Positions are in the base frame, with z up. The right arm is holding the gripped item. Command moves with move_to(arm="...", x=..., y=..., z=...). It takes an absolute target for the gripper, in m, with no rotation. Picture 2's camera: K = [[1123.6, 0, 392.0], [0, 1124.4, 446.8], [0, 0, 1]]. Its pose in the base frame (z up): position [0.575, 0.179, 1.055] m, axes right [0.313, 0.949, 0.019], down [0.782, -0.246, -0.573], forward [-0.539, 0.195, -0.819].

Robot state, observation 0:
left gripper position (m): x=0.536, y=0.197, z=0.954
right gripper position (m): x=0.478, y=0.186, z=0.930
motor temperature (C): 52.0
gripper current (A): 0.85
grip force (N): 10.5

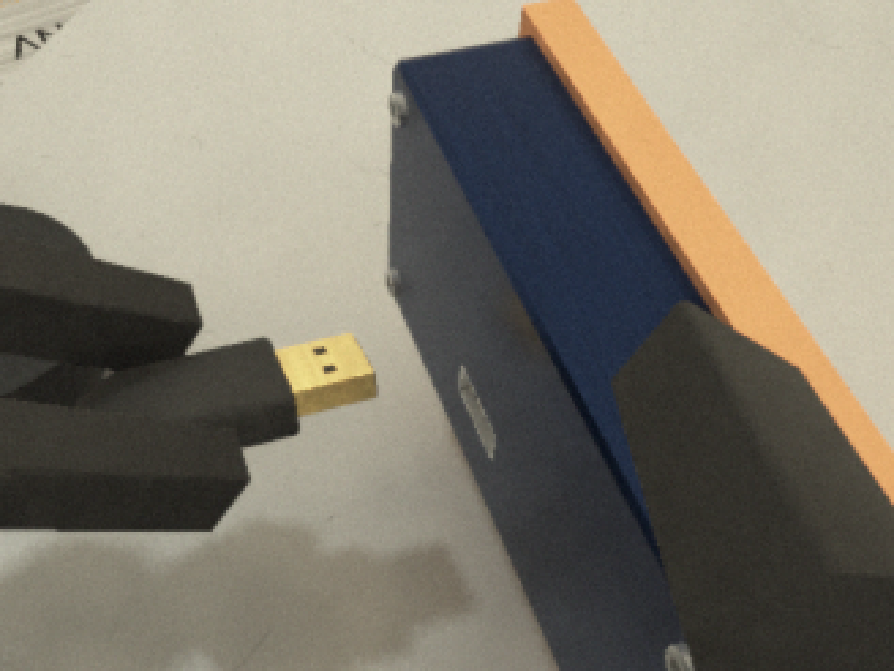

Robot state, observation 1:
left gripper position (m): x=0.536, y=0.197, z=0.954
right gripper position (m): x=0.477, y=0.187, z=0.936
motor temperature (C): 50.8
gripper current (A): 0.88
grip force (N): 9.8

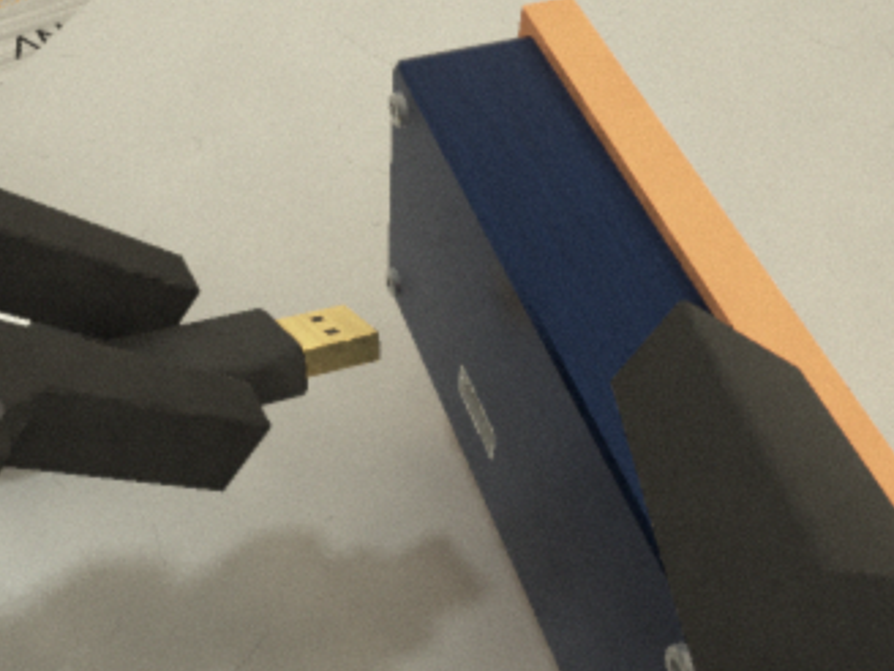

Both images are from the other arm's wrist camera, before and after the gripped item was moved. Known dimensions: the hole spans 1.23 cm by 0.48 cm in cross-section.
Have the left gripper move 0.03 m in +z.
move_to(arm="left", x=0.536, y=0.197, z=0.984)
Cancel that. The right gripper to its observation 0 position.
move_to(arm="right", x=0.478, y=0.186, z=0.930)
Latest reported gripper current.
0.88 A
